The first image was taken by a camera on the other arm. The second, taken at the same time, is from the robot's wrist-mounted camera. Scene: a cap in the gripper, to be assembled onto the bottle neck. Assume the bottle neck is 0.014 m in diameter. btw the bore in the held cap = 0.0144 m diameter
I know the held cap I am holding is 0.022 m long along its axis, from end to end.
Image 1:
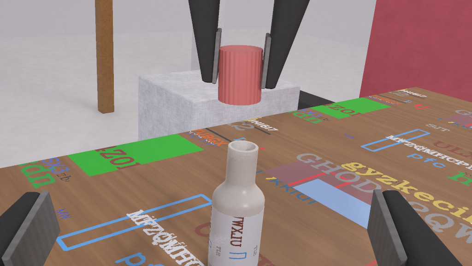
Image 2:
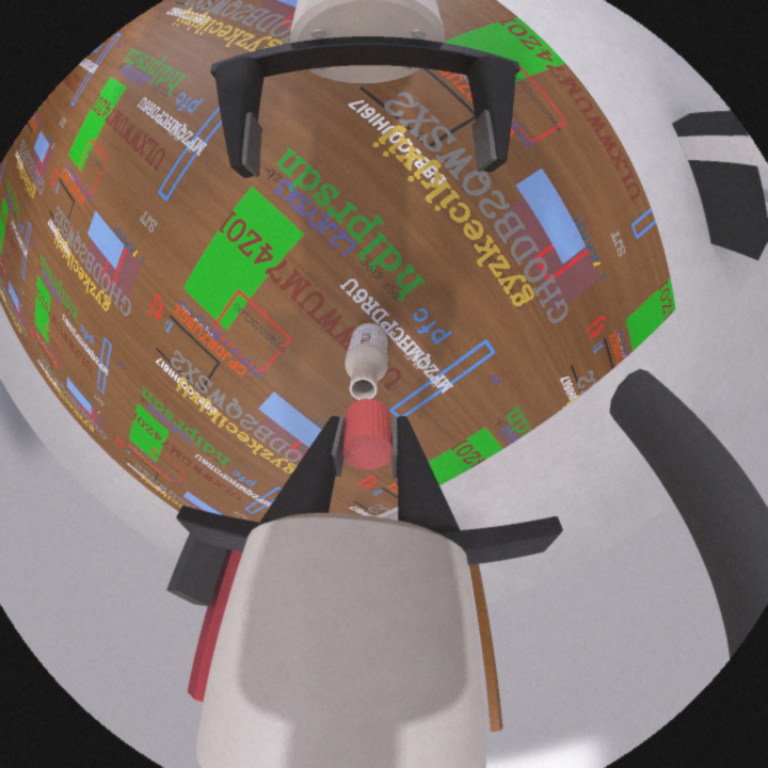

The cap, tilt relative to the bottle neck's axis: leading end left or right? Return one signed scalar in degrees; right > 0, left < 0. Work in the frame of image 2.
-3
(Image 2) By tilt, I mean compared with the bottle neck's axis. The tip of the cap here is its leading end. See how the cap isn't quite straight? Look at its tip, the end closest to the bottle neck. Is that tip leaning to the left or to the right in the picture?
Left
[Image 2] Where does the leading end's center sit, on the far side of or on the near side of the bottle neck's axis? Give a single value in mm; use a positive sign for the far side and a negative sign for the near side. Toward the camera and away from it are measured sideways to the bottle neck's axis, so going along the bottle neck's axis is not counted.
-1
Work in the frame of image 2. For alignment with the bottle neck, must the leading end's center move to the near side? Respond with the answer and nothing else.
No
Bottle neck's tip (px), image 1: [243, 145]
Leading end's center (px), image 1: [239, 99]
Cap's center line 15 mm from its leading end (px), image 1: [240, 65]
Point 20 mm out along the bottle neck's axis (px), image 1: [247, 104]
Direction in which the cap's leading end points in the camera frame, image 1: [-0.02, 0.94, 0.35]
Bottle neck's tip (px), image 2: [363, 389]
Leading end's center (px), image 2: [367, 416]
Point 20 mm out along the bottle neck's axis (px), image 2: [360, 414]
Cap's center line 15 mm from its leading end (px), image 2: [368, 440]
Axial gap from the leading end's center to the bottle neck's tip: 22 mm
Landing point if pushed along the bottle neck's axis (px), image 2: [370, 388]
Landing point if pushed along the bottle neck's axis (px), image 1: [235, 145]
